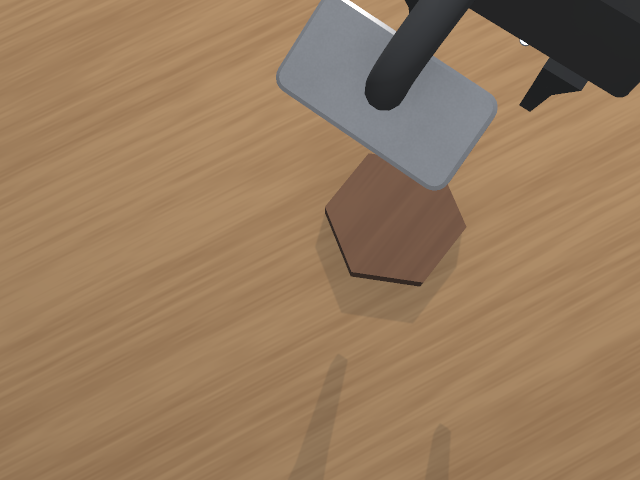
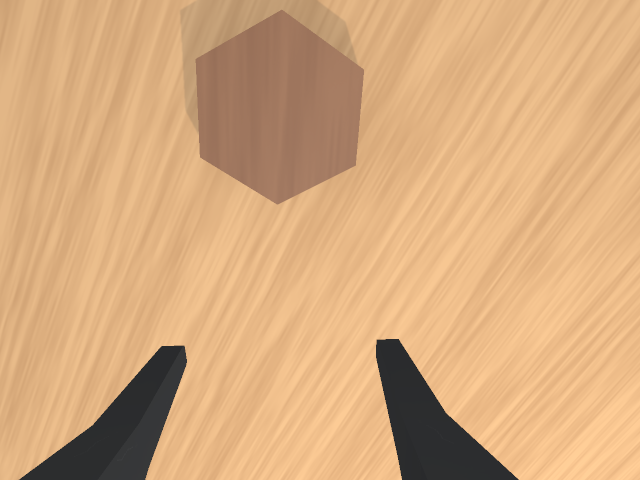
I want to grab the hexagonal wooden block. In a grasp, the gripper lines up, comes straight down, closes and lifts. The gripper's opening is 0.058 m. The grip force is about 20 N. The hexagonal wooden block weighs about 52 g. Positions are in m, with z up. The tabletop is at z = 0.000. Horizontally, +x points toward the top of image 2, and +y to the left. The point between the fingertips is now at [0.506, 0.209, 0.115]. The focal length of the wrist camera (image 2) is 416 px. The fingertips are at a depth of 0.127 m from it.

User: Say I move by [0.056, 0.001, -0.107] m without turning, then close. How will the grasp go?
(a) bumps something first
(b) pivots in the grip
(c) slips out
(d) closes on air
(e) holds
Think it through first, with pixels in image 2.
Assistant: Open fingertips: [229, 127] and [346, 124]
Their height above the table: 0.008 m
Way in: a finger hits the hexagonal wooden block at [214, 123].
Answer: a

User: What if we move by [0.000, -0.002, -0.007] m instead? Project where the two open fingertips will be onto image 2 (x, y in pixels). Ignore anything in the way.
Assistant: [197, 339] and [378, 334]

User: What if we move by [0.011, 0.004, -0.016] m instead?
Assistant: [181, 294] and [357, 289]

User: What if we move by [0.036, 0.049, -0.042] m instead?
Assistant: [71, 201] and [230, 198]
